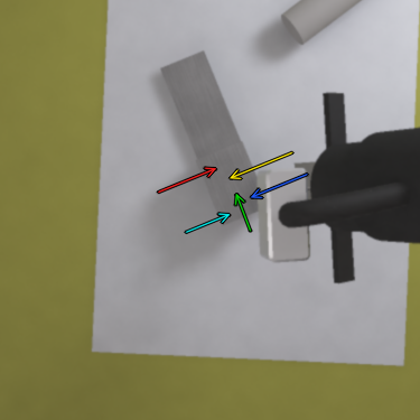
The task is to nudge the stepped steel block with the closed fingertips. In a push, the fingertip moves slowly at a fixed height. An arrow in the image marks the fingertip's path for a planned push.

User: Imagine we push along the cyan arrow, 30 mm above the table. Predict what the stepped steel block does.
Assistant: It slides, and turns counterclockwise by about 20° (seen from above).
